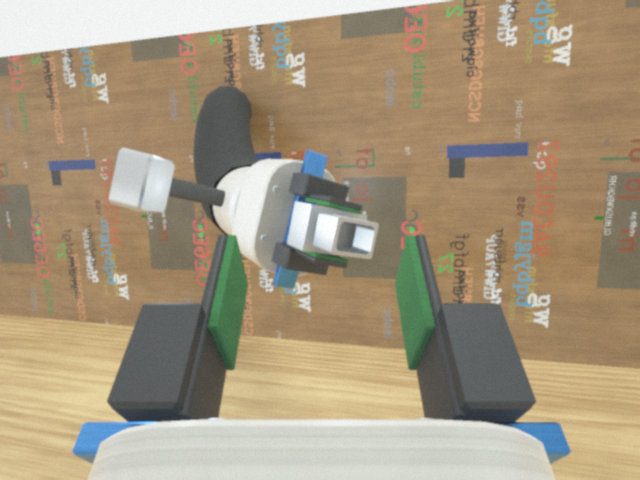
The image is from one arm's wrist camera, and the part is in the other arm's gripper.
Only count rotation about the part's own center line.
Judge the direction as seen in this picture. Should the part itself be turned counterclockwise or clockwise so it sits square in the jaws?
clockwise
